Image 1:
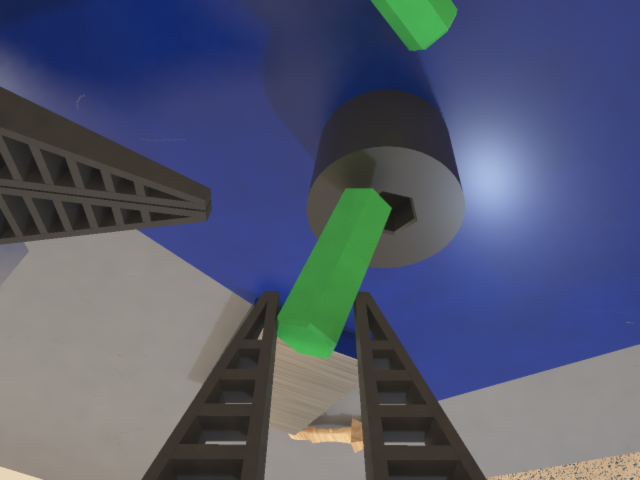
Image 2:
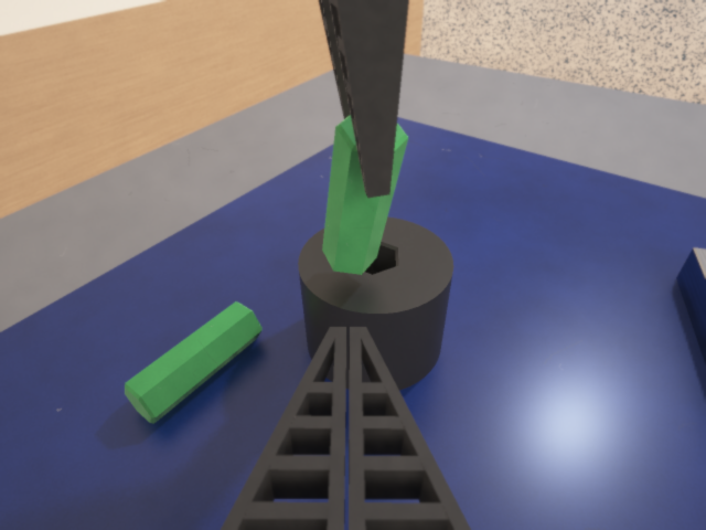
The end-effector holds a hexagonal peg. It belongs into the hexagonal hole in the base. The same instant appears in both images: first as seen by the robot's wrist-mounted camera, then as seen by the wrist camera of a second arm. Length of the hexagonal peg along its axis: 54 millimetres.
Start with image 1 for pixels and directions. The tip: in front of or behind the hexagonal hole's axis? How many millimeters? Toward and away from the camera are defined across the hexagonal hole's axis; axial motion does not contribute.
in front, 10.9 mm

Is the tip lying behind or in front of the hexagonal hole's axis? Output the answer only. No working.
in front

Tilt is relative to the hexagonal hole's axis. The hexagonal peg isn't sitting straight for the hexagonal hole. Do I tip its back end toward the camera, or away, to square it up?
Toward

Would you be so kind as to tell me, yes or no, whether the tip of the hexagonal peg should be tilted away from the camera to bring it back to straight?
Yes

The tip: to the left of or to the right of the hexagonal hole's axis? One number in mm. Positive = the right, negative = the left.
-8.1

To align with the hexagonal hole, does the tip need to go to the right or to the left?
right

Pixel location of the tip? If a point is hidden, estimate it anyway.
(365, 205)

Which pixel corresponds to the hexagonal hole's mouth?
(388, 214)

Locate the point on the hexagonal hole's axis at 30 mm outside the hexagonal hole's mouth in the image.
(390, 275)

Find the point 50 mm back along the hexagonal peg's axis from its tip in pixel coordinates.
(307, 329)

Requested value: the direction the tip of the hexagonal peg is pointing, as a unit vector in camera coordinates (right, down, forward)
[0.37, -0.71, 0.60]

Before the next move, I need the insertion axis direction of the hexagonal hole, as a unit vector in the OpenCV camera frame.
[0.11, -0.69, 0.72]

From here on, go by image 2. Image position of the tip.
(349, 255)

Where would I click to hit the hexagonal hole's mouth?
(373, 255)

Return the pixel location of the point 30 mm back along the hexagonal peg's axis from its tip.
(360, 194)

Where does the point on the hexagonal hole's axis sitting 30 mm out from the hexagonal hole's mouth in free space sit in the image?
(374, 185)

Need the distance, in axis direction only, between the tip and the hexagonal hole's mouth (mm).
8.6 mm

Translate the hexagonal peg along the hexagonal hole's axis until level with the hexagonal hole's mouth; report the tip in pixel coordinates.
(349, 274)

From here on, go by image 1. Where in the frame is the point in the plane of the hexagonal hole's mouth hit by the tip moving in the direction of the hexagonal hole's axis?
(366, 190)

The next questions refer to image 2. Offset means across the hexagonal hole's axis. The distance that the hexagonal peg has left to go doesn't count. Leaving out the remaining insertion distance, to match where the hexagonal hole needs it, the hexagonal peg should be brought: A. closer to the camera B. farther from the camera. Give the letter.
B

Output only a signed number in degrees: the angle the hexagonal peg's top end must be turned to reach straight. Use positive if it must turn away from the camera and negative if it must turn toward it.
15

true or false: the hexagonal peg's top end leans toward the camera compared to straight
true
